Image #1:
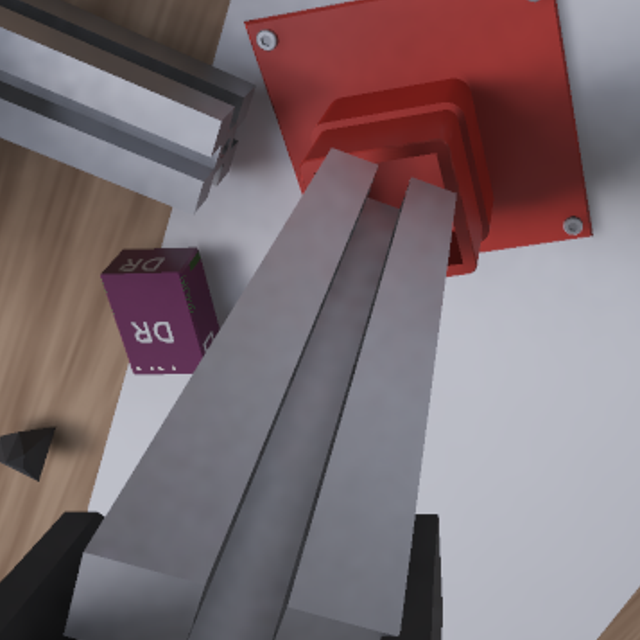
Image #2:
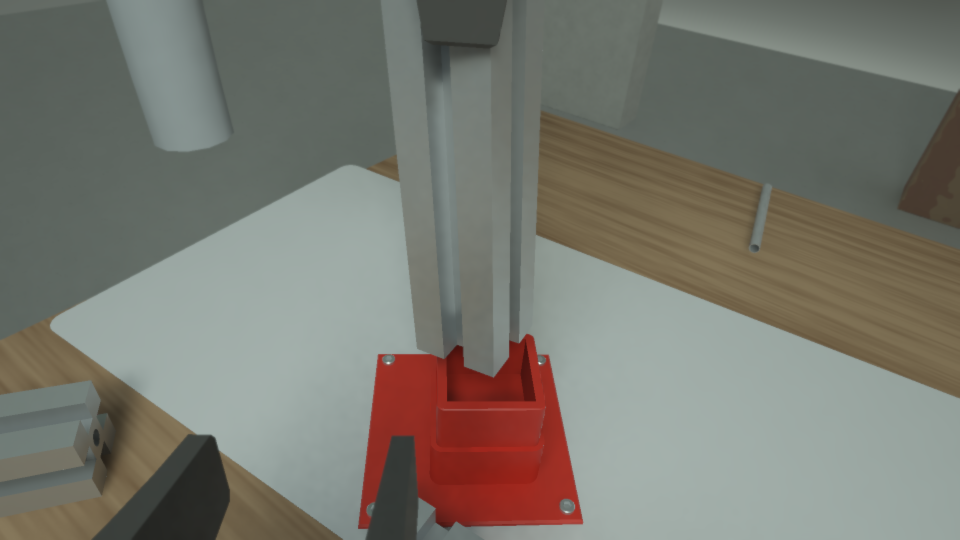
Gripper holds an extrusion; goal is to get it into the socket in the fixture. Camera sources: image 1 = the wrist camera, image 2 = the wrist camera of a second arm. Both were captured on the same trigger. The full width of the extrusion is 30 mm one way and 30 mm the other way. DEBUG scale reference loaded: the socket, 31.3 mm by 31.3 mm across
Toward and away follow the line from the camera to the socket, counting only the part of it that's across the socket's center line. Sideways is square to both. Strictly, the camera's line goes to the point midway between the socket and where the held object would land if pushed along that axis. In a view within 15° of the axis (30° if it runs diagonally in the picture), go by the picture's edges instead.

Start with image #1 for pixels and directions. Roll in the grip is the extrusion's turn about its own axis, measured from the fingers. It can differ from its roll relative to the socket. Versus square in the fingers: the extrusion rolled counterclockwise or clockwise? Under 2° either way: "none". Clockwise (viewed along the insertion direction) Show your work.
Across its tip, its midline runs from [313, 206] to [435, 249]
Square in the fingers, that would run from [311, 227] to [438, 228]
So it's rolled about 21° clockwise
Answer: Clockwise

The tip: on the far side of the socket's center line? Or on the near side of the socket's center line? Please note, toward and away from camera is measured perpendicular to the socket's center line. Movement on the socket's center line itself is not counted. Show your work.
Image #1: tip at [375, 227], socket at [390, 219]
Image #2: tip at [475, 336], socket at [488, 368]
Let g be the gap along the axis, d the offset away from image #1's camera, and s the offset to the right in image #1
s ≈ -2.8 mm
In image #1 it looks 3.1 mm out along the axis: 0.48 g + 0.88 d + 0.01 s = 3.1
In image #2 it looks 10.5 mm out along the axis: 0.69 g - 0.3 d + 0.66 s = 10.5
Solving: g = 15.7 mm, d = -5.0 mm
Answer: Near side

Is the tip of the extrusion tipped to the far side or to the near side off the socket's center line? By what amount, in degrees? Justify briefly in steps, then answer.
If it were straight, the extrusion would be seen about 29° from end-on
It's seen about 23° from end-on
Its back end leans 29 - 23 = 6° to the near side, so its tip points to the far side
Answer: 6° to the far side

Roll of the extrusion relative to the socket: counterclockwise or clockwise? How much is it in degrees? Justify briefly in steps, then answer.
Across its tip, its midline runs from [313, 206] to [435, 249]
Matched to the socket, that would run from [313, 239] to [437, 216]
So it's rolled about 32° clockwise
Answer: 32° clockwise

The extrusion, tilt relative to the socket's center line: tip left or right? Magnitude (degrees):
1° left

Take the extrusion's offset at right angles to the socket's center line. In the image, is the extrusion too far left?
Yes

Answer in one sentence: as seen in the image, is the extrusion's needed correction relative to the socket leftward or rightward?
Its needed correction is rightward.
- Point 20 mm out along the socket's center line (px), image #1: [376, 257]
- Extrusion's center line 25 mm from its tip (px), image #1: [359, 273]
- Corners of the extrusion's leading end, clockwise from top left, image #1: [331, 147], [456, 193], [414, 301], [295, 261]
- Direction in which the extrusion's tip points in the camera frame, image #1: [-0.02, -0.42, 0.91]
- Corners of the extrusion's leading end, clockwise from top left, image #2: [460, 302], [532, 325], [493, 377], [416, 348]
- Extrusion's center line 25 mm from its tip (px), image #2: [474, 278]
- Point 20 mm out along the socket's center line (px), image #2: [492, 328]
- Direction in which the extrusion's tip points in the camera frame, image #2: [0.02, 0.83, 0.55]
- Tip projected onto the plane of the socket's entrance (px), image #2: [473, 367]
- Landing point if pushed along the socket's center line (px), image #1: [386, 199]

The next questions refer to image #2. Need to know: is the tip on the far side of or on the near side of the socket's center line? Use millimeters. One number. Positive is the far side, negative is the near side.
-0.4

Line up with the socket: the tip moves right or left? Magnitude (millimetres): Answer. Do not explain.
5.7 mm right
